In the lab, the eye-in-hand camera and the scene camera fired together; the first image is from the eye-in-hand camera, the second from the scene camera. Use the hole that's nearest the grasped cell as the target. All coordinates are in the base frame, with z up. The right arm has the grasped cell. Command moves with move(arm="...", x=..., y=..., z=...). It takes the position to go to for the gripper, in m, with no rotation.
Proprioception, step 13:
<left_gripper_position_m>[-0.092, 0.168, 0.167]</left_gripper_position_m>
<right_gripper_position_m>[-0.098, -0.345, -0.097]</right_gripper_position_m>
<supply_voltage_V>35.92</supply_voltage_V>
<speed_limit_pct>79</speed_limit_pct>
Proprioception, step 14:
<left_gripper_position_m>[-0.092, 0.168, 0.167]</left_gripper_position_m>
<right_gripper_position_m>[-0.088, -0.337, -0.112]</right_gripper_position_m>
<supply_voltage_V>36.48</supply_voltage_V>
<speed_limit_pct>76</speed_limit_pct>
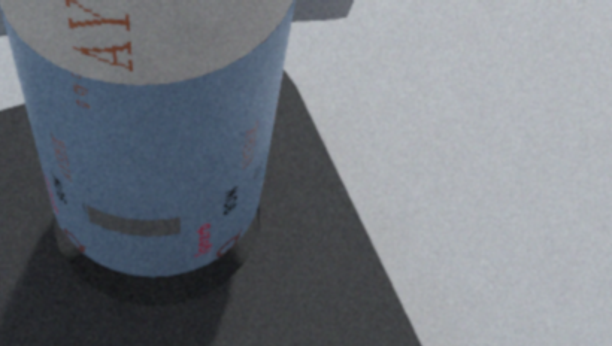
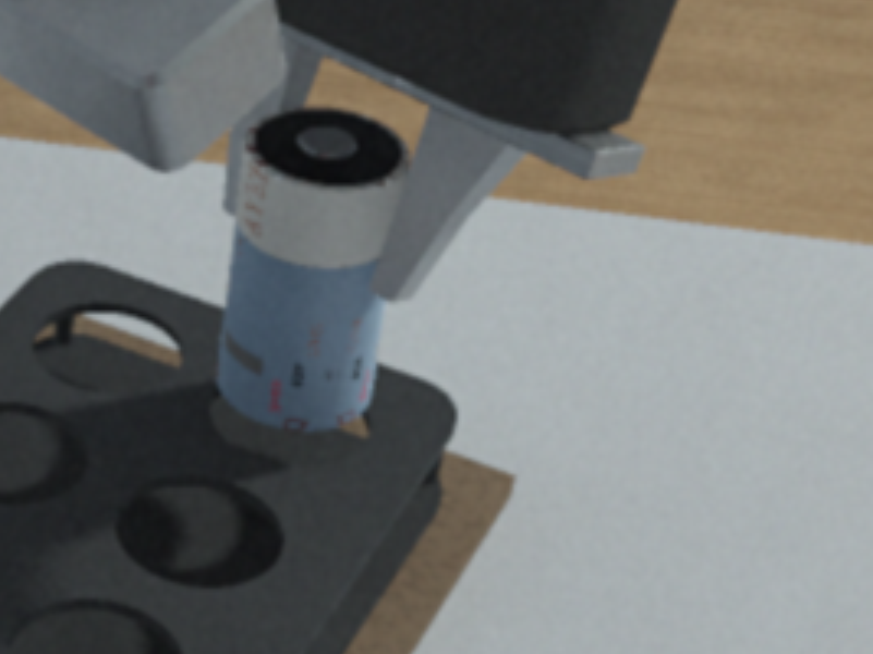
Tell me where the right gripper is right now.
[-0.088, -0.337, -0.112]
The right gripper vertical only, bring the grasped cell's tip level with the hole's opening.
move(arm="right", x=-0.088, y=-0.337, z=-0.121)
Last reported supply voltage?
36.48 V
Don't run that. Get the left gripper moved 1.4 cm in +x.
move(arm="left", x=-0.078, y=0.168, z=0.167)
